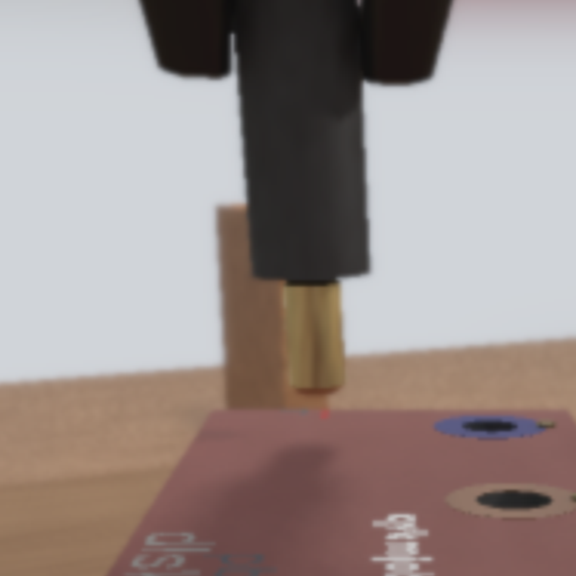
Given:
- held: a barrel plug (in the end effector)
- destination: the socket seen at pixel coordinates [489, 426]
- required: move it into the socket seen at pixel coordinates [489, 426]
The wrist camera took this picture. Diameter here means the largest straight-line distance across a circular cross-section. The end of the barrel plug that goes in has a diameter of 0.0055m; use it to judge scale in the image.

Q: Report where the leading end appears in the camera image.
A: (318, 391)
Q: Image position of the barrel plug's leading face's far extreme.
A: (319, 388)
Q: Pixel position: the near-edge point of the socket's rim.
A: (491, 432)
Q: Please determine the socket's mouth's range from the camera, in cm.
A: 14.0 cm
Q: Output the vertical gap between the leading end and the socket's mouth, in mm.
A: 4.2
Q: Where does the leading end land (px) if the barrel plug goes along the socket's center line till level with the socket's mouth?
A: (319, 435)
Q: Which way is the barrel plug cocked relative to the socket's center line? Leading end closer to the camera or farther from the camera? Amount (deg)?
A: 0.0 degrees
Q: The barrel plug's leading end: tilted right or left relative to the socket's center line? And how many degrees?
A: 1.6 degrees right
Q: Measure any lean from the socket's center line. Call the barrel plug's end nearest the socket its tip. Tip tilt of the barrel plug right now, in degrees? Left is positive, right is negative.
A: -1.6°
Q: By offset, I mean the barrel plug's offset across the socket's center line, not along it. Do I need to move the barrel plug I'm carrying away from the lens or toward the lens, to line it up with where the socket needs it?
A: I need to move it away from the lens.
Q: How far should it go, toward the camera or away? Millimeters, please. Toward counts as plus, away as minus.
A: -4.0 mm
